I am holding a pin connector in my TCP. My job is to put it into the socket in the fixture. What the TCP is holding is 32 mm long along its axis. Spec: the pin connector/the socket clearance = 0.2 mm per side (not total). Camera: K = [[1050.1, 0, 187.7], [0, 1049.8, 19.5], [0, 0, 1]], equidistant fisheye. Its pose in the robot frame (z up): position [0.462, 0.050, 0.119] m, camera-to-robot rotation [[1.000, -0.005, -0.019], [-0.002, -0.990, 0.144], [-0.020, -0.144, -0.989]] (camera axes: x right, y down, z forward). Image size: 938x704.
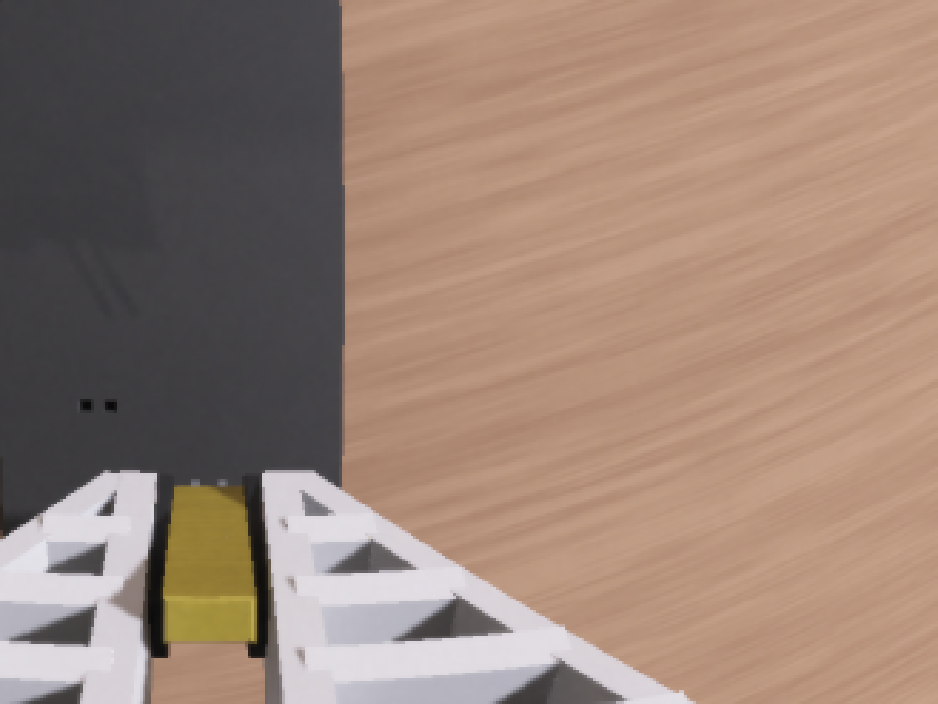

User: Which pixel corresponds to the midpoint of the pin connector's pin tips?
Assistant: (209, 483)

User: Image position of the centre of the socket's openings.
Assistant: (97, 406)

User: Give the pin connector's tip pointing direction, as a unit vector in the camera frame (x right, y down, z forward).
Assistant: [0.02, 0.14, 0.99]

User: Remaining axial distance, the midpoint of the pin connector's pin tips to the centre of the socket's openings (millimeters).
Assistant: Unclear when looking along the axis: roughly 2 to 14 mm. A look from the side would settle it.

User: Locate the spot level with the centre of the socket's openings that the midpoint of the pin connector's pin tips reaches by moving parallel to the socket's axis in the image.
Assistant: (209, 454)

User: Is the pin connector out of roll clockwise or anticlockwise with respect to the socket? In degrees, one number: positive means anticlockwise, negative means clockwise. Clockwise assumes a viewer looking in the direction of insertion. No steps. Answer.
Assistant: 0

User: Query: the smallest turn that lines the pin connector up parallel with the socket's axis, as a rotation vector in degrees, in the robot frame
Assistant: [0, 0, 0]

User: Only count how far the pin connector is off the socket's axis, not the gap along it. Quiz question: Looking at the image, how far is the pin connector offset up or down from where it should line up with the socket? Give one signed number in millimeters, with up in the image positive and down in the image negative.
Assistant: -5.2 mm

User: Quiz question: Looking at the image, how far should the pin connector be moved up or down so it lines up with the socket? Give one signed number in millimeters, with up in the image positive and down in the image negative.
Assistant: +5.2 mm

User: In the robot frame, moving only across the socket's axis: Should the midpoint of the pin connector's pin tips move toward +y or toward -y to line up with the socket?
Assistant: +y

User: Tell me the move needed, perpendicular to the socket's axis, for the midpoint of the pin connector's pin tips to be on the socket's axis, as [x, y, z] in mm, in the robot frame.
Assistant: [-11.7, 5.2, 0.0]

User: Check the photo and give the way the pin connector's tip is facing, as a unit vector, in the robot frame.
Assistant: [0.00, 0.00, -1.00]
